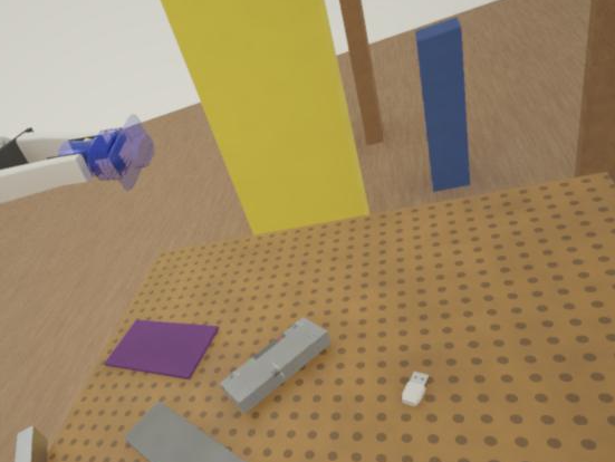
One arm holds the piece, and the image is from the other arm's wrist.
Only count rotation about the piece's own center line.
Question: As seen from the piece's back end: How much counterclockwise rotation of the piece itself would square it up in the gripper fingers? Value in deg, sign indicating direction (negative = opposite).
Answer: 15
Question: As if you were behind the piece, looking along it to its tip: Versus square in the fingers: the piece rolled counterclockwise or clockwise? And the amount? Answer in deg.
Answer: clockwise, 15°
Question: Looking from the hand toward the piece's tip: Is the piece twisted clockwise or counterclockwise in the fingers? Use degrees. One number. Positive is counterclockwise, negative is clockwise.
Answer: -15
